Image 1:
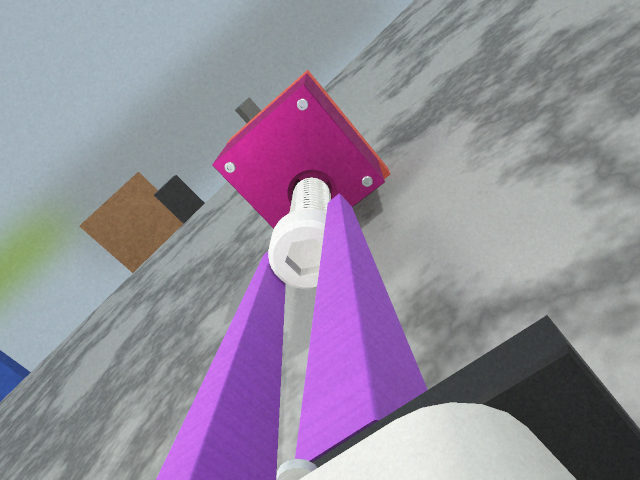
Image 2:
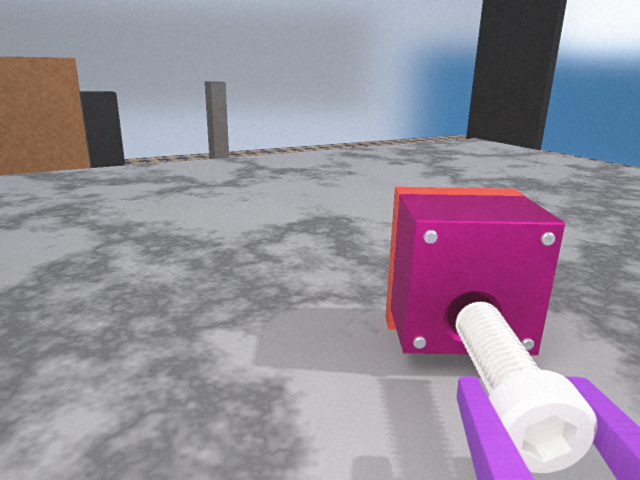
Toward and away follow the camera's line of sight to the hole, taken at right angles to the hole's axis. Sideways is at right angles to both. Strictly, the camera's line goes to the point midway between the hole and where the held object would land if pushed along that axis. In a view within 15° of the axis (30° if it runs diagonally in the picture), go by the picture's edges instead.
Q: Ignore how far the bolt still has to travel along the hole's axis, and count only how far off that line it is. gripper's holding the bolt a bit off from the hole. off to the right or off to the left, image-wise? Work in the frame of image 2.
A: to the right
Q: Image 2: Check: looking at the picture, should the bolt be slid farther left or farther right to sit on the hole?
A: Farther left
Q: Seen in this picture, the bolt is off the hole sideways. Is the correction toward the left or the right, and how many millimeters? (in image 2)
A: Toward the left, 0.8 mm
